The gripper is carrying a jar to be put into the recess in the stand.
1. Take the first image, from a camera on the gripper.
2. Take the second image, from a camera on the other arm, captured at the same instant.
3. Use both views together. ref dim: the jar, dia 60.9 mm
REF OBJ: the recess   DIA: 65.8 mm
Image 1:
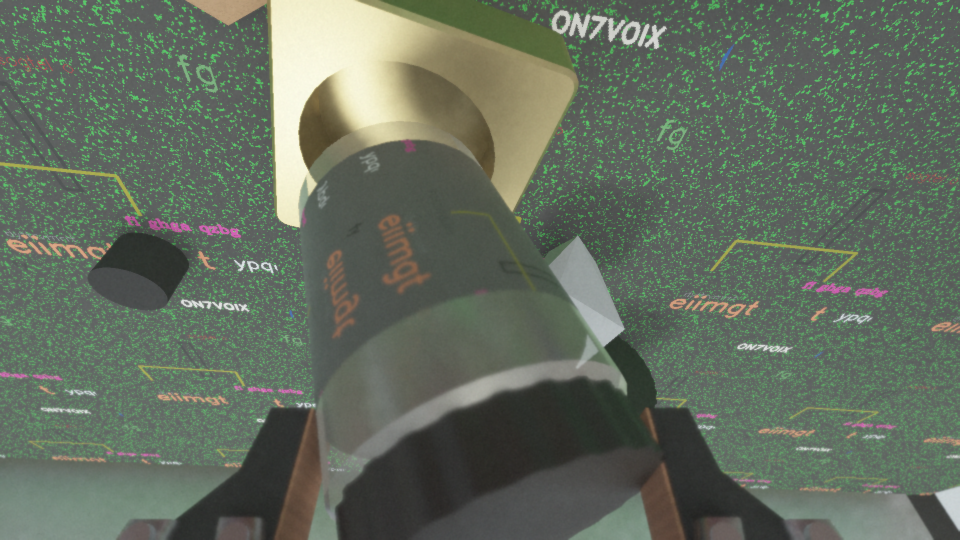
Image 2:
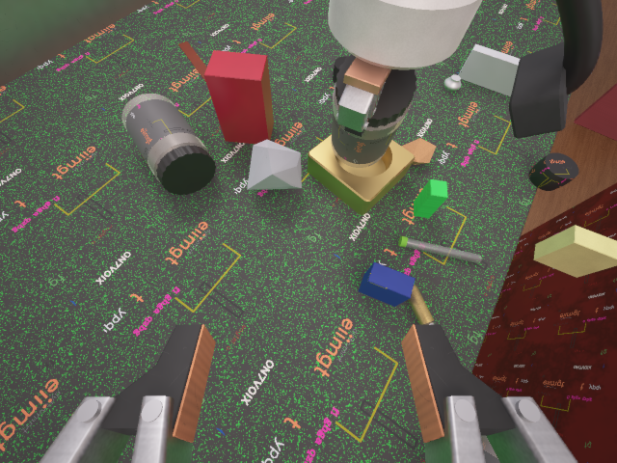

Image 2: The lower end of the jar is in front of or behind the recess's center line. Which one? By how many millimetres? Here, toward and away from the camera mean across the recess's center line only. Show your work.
Image 2: leading end at [359, 141], recess at [363, 153]
Image 1: leading end at [396, 206], recess at [399, 159]
Let g be the gap along the axis, d the offset away from image 2's camera, and s the offset to the right in image 2
s ≈ -8.4 mm
In image 2 it looks 10.7 mm out along the axis: 0.68 g + 0.73 d + 0.01 s = 10.7
In image 1 it looks 2.6 mm across the axis (right is positive): -0.89 d - 0.45 s = 2.6
Solving: g = 14.4 mm, d = 1.3 mm
Answer: 1.3 mm behind

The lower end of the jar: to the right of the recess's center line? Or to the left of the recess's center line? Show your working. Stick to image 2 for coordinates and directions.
Leading end at [359, 141], recess at [363, 153]
Gap along the axis ≈ 14.5 mm
Pushed straight in, it lands at [356, 150]
Its miss has a component of 7.4 px to the left
Scale that way ≈ 0.89 px/mm
Offset = 7.4 / 0.89 = 8.3 mm
Answer: left

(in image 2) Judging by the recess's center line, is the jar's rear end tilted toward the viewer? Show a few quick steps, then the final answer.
If it were straight, the jar would be seen about 45° from end-on
It's seen about 25° from end-on
Its rear end leans 45 - 25 = 20° toward the viewer, so its leading end points away from the viewer
Answer: yes

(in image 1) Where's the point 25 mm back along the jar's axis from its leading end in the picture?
[414, 254]

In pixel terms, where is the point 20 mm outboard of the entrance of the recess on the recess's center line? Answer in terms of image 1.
[390, 196]

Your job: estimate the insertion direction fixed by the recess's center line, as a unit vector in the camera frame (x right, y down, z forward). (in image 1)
[0.00, -0.74, 0.67]

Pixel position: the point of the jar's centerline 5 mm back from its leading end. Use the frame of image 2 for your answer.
[359, 139]

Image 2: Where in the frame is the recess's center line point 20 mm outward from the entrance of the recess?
[367, 140]

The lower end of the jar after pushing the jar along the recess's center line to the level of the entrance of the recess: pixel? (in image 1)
[402, 179]
